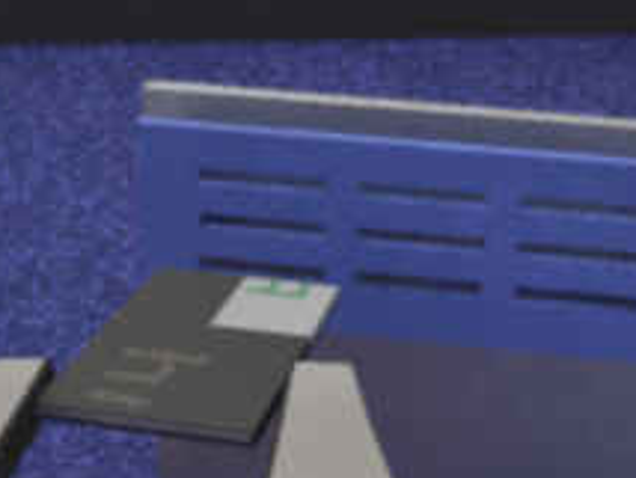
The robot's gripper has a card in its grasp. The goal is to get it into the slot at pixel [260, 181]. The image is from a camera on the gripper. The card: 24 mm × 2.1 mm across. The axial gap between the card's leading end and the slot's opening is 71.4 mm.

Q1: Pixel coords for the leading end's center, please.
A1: [248, 283]

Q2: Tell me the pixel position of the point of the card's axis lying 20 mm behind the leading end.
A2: [187, 365]

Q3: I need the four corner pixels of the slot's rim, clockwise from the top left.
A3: [197, 168], [325, 179], [325, 194], [197, 183]

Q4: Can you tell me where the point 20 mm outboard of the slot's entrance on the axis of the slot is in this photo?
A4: [233, 219]

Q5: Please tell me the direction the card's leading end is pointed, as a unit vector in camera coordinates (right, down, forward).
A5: [0.21, -0.41, 0.89]

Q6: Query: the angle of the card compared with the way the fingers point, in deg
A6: 12

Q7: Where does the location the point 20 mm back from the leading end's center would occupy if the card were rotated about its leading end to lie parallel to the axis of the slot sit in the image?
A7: [203, 358]

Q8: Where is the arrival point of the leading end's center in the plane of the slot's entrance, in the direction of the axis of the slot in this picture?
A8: [343, 123]

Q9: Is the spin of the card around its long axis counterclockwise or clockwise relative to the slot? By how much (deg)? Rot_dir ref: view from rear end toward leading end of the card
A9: 2 degrees counterclockwise

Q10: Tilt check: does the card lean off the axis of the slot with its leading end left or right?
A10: Right

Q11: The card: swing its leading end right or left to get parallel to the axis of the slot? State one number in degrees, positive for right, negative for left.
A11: -6

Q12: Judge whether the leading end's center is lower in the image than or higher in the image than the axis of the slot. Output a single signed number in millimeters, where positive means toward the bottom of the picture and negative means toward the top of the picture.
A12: -12.1

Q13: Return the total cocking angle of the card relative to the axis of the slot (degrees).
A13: 6
